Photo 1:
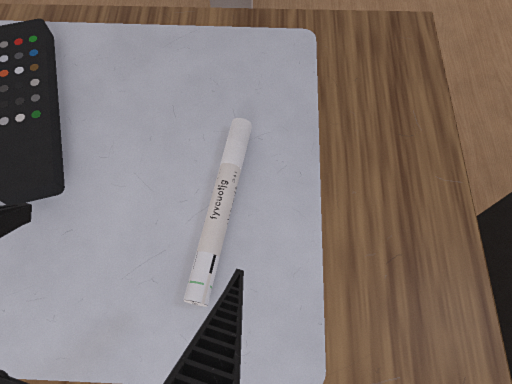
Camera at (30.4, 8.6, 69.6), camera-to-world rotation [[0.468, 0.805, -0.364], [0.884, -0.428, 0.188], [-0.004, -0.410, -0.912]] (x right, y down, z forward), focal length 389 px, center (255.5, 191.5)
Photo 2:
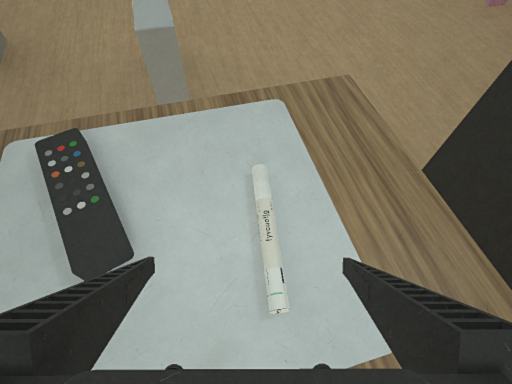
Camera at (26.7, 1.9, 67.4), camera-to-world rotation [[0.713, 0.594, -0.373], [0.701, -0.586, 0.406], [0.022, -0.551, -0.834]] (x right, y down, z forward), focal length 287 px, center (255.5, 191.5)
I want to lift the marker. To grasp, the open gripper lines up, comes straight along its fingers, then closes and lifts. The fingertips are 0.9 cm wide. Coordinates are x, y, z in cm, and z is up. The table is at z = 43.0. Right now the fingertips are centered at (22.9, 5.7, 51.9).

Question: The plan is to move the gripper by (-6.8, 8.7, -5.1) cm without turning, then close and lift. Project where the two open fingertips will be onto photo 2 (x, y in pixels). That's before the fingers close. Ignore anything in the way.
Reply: (207, 165) and (321, 166)

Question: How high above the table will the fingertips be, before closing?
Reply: 3.8 cm

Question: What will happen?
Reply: The fingers miss it, and close on air.

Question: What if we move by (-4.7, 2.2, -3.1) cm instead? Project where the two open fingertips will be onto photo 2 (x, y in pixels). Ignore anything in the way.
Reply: (154, 213) and (295, 214)

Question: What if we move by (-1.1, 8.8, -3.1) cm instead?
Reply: (252, 190) and (383, 192)

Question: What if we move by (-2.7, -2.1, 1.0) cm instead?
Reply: (85, 250) and (282, 251)

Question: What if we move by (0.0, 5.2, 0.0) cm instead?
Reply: (225, 207) and (390, 208)
